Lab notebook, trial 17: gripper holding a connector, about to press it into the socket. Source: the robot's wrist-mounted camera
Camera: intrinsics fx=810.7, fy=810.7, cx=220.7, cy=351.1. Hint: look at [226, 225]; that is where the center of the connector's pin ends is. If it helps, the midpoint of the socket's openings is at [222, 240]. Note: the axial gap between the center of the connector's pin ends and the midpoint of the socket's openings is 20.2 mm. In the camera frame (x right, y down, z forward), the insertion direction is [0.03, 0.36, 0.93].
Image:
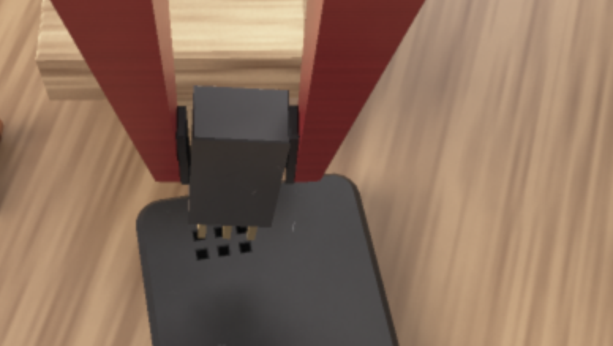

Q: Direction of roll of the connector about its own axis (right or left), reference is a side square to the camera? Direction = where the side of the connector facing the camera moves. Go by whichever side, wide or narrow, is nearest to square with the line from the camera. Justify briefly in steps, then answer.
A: Across its tip, its midline runs from [198, 223] to [254, 226]
Square to the camera, that would run from [198, 221] to [254, 228]
So it's rolled about 6° right
Answer: Right
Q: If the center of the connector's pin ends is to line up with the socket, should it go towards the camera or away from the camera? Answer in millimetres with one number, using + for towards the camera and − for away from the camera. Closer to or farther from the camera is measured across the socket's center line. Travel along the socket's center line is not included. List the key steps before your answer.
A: Tip at [226, 225], socket at [222, 240]
Gap along the axis ≈ 20.2 mm
Pushed straight in, it lands at [228, 269]
Its miss has a component of 28.8 px towards the camera
Scale that way ≈ 3.84 px/mm
Offset = 28.8 / 3.84 = 7.5 mm
Answer: -7.5
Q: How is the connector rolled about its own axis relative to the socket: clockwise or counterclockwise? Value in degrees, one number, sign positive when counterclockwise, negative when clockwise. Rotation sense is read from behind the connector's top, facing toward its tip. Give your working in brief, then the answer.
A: Across its tip, its midline runs from [198, 223] to [254, 226]
Matched to the socket, that would run from [198, 227] to [254, 222]
So it's rolled about 10° clockwise
Answer: -10
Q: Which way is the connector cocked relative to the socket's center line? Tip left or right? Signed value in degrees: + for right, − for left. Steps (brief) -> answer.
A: Tip at [226, 225]
30 mm back along its center line: [238, 133]
If it were straight, that would be at [222, 137]
The difference has a component of 17.1 px right
At about 5.79 px/mm, that's 17.1 / 5.79 = 3.0 mm
Its top leans asin(3.0 / 30) = 6° that way, so its tip points left
Answer: -6
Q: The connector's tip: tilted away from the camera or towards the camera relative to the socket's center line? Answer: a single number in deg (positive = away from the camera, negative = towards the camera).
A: -1
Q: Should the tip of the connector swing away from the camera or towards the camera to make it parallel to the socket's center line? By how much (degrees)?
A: 1 degree away
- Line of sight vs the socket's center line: 29 degrees
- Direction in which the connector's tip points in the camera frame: [-0.07, 0.39, 0.92]
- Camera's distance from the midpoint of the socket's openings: 19.1 cm
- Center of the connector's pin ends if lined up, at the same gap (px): [219, 194]
